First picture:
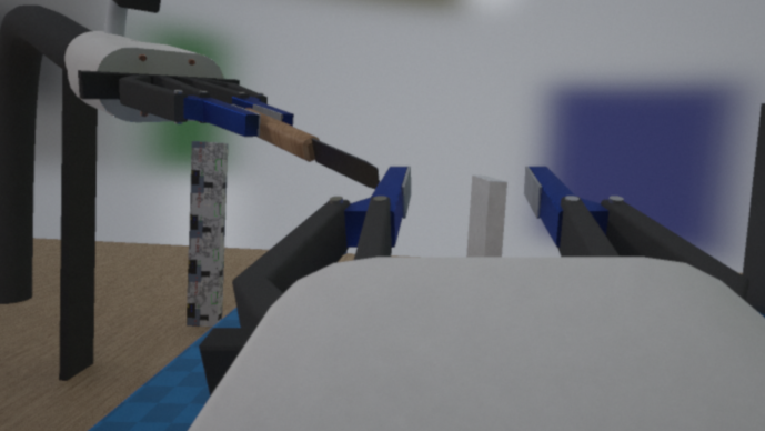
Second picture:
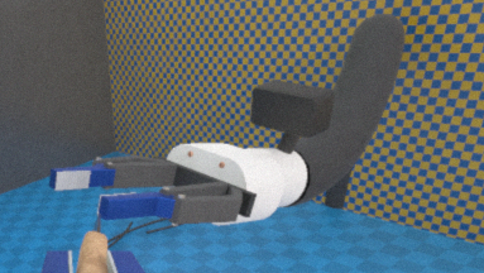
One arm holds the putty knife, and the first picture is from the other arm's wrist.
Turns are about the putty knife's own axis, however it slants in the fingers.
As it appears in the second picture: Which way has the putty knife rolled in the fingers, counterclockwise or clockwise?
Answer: Clockwise
